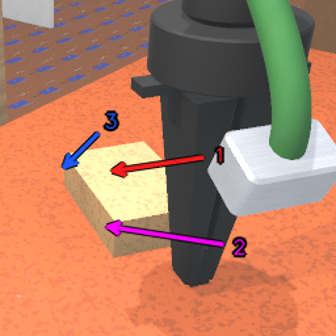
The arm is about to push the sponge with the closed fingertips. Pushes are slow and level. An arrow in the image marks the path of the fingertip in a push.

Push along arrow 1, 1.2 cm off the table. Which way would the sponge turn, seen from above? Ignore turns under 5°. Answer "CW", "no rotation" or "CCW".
CCW
